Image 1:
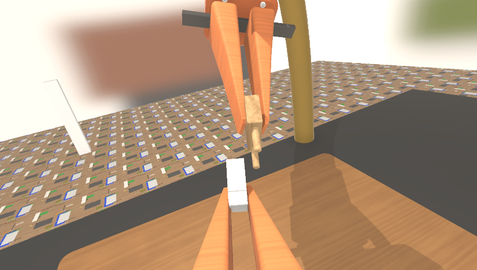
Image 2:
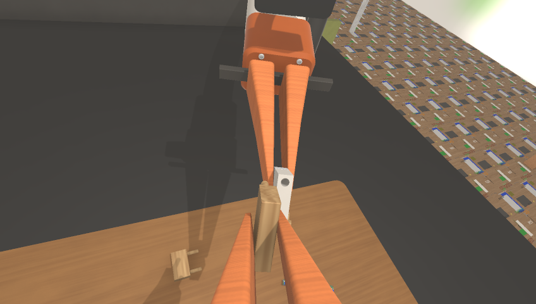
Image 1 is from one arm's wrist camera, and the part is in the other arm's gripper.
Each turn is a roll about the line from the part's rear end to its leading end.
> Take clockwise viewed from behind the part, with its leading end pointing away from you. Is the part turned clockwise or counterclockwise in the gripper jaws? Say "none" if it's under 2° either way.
Clockwise
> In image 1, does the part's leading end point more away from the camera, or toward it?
Toward
